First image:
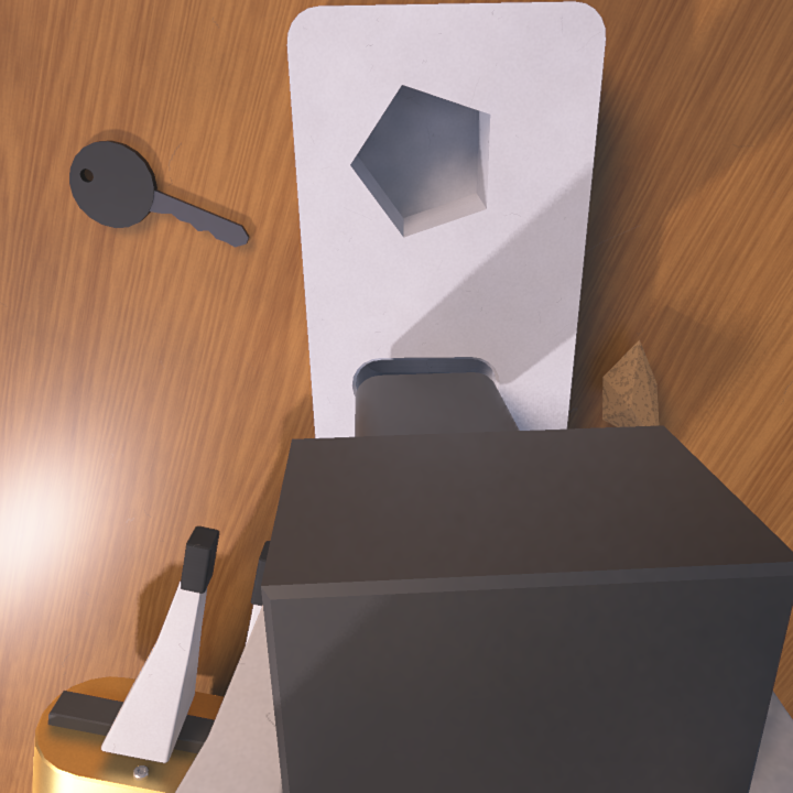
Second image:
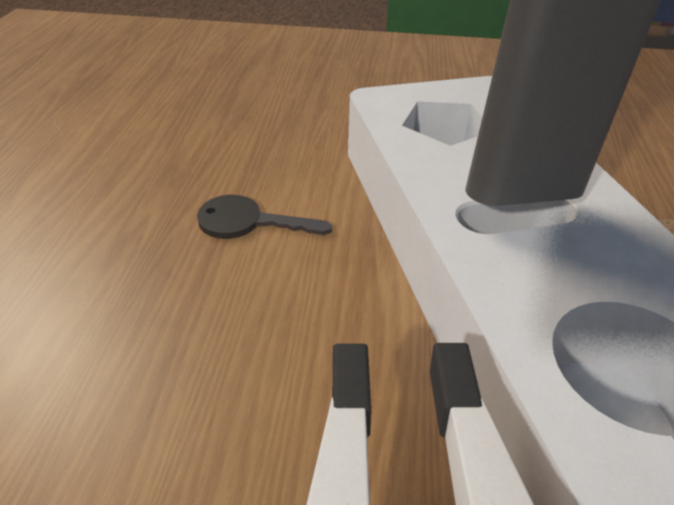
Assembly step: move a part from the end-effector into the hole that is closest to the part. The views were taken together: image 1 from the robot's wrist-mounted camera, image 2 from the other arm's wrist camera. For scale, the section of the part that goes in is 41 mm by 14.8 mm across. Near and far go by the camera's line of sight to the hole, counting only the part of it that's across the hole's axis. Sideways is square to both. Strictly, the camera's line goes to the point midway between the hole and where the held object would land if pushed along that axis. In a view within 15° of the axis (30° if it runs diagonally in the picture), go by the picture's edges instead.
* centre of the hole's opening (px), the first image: (425, 385)
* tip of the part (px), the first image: (426, 398)
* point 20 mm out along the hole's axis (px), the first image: (428, 415)
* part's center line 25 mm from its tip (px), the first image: (435, 434)
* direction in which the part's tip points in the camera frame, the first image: [-0.05, -0.36, 0.93]
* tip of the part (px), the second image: (525, 190)
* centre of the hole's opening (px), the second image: (518, 211)
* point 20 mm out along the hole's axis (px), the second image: (533, 160)
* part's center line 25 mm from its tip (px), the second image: (548, 117)
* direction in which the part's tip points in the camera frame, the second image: [-0.06, 0.79, 0.62]
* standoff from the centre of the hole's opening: 8.9 mm
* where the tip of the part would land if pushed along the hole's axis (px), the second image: (518, 211)
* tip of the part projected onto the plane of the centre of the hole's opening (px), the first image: (425, 385)

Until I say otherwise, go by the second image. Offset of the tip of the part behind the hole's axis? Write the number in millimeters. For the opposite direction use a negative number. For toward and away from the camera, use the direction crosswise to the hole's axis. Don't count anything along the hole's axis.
-0.1

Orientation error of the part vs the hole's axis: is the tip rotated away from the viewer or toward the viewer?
toward

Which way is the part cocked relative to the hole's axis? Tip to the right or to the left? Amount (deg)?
1° left
